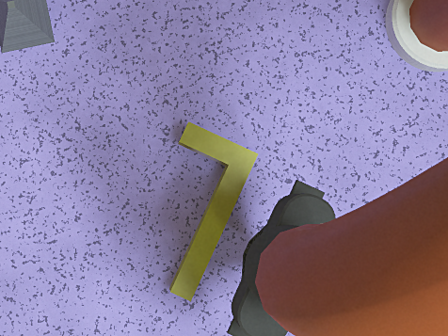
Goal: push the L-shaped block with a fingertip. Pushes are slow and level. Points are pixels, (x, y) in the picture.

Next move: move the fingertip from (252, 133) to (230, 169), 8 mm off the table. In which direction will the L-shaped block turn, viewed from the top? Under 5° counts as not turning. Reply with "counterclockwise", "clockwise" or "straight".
straight
